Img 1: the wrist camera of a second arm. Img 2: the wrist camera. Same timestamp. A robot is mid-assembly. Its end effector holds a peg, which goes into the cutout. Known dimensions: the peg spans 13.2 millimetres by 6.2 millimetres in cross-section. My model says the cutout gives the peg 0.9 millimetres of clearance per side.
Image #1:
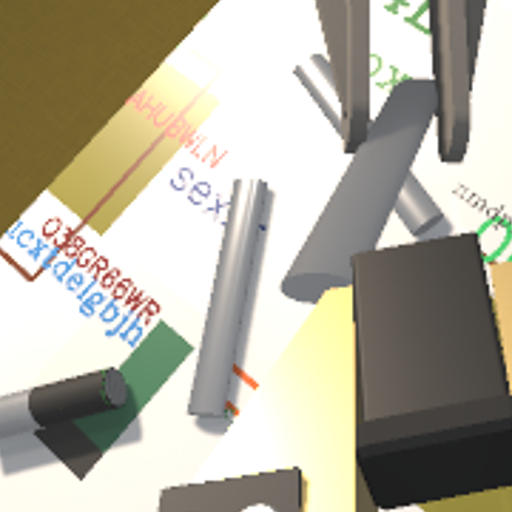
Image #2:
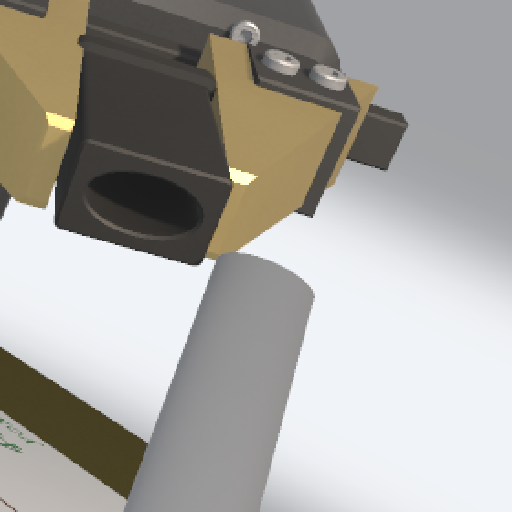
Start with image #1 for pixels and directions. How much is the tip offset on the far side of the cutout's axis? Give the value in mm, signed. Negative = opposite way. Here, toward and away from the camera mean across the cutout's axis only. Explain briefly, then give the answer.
Image #1: tip at (318, 288), cutout at (420, 269)
Image #2: tip at (264, 279), cutout at (143, 205)
Let g be the gap along the axis, d the offset away from image #1's camera, and s the offset to the right in image #1
s ≈ -16.6 mm
In image #1 it looks -0.9 mm out along the axis: 0.72 g - 0.7 d - 0.06 s = -0.9
In image #2 it looks 11.0 mm out along the axis: 0.44 g + 0.86 d - 0.25 s = 11.0
Solving: g = 3.4 mm, d = 6.2 mm
=> 6.2
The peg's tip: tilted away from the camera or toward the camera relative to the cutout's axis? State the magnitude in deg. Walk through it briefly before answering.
Tip at (318, 288)
50 mm back along its center line: (385, 155)
If it were straight, that would be at (312, 108)
The difference has a component of 41.3 px away from the camera
At about 3.93 px/mm, that's 41.3 / 3.93 = 10.5 mm
Its back end leans asin(10.5 / 50) = 12° that way, so its tip points toward the camera
=> Toward, 12°
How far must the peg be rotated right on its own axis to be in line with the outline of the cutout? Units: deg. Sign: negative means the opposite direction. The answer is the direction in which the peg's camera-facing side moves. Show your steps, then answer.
Across its tip, its midline runs from (280, 289) to (355, 288)
Matched to the cutout, that would run from (280, 289) to (355, 287)
So it's rolled about 0°
=> 0
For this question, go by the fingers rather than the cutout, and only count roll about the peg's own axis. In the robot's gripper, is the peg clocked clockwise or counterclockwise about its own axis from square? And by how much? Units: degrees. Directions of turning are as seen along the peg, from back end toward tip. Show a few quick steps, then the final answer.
Across its tip, its midline runs from (280, 289) to (355, 288)
Square in the fingers, that would run from (279, 279) to (356, 297)
So it's rolled about 18° clockwise
=> Clockwise, 18°
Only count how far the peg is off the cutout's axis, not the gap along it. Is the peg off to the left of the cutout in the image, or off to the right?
It's off to the left.
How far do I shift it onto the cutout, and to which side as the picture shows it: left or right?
16.6 mm to the right
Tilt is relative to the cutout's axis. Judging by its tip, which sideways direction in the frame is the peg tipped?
Left
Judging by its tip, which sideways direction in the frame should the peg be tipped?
Right
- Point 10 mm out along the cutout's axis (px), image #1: (414, 226)
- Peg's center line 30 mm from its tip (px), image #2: (212, 448)
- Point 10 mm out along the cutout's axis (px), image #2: (147, 243)
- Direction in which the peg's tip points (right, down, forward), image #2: [0.30, -0.56, 0.77]
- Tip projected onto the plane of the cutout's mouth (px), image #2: (261, 266)
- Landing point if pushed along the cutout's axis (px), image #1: (318, 303)
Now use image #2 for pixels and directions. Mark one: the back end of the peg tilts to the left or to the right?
left
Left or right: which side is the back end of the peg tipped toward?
Left
